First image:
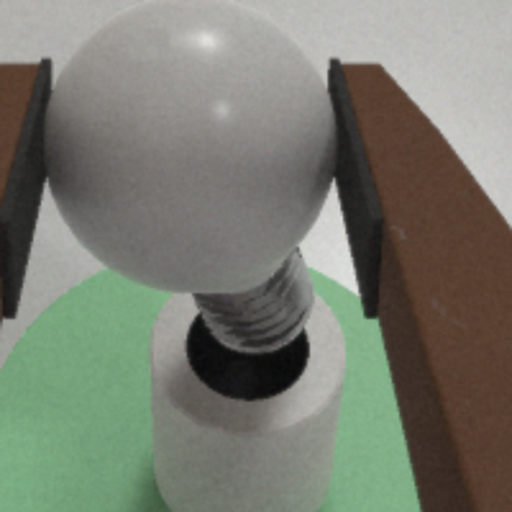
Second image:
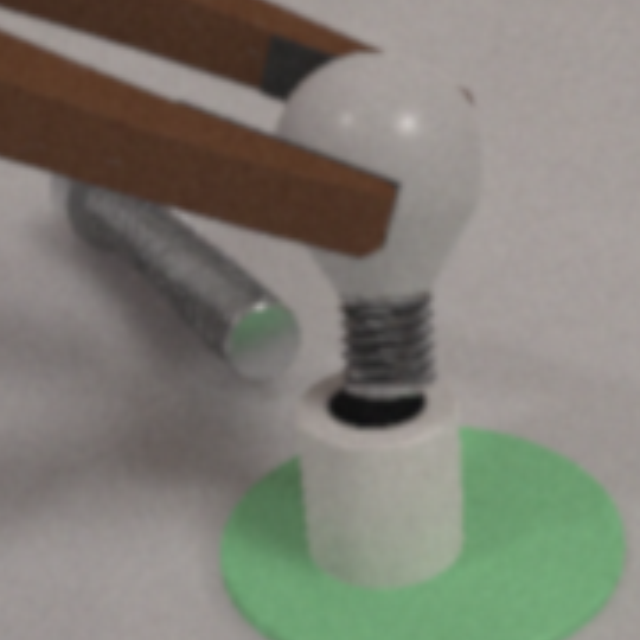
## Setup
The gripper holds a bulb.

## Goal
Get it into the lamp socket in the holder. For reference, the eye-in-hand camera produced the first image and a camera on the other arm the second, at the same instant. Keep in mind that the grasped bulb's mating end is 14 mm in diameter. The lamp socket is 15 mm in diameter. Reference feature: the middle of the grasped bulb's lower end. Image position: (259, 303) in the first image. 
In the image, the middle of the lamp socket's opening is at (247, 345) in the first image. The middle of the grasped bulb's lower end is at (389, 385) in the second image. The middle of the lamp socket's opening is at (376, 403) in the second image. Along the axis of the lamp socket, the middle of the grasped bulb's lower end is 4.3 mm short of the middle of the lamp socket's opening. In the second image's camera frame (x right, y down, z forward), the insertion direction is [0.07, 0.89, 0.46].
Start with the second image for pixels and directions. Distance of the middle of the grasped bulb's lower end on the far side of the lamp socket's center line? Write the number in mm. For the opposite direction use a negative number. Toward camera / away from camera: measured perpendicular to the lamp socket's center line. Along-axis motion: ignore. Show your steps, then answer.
The second image: lower end at (389, 385), lamp socket at (376, 403)
The first image: lower end at (259, 303), lamp socket at (247, 345)
Let g be the gap along the axis, d the offset away from the second image's camera, and s the offset to the right in the second image
s ≈ 2.1 mm
In the second image it looks 2.5 mm out along the axis: 0.86 g + 0.51 d = 2.5
In the first image it looks 1.2 mm across the axis (right is positive): -0.9 d - 0.44 s = 1.2
Solving: g = 4.3 mm, d = -2.4 mm
Final answer: -2.4
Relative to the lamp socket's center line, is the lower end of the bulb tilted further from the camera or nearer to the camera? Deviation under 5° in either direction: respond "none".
nearer
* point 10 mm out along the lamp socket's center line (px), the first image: (250, 292)
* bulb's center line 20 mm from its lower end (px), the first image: (218, 206)
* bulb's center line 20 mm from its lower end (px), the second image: (382, 246)
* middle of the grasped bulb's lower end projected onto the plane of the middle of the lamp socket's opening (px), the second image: (391, 410)
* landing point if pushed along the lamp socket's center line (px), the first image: (258, 325)
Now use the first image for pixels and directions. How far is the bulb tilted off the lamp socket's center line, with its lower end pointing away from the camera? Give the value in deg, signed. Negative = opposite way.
7
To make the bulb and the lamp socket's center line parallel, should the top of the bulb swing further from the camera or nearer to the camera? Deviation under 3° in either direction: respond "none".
further
